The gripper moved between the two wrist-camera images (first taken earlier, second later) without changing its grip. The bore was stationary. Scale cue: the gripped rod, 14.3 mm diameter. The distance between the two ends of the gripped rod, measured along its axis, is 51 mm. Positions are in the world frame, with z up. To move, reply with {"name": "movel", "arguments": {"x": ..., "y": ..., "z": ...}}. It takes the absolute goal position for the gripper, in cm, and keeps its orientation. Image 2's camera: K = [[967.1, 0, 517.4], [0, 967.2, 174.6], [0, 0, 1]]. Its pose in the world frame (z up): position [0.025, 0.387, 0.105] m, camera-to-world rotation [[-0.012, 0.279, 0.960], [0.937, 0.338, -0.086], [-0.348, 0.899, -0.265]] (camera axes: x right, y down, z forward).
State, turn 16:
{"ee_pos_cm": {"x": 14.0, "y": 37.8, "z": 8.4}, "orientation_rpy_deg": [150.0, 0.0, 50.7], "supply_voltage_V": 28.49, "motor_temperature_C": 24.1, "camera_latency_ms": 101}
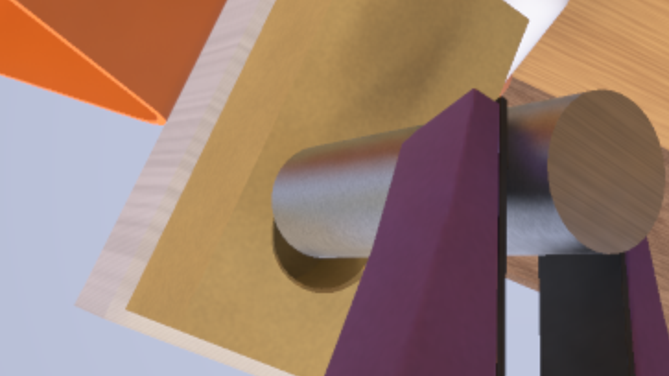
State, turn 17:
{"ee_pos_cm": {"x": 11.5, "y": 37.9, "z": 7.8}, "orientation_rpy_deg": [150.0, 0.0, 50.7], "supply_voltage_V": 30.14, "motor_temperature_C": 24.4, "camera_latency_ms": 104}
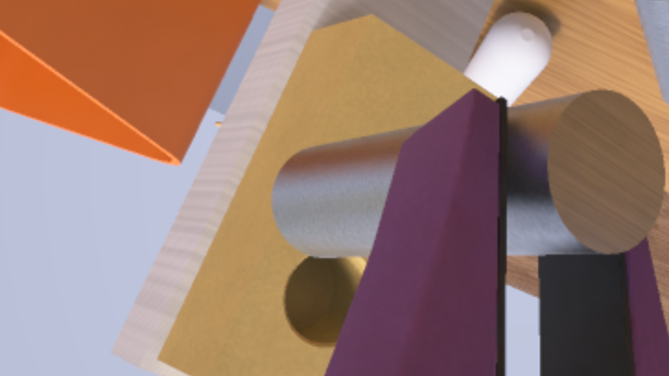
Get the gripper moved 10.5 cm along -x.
{"name": "movel", "arguments": {"x": 1.0, "y": 37.9, "z": 7.8}}
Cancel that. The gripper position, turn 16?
{"x": 14.0, "y": 37.8, "z": 8.4}
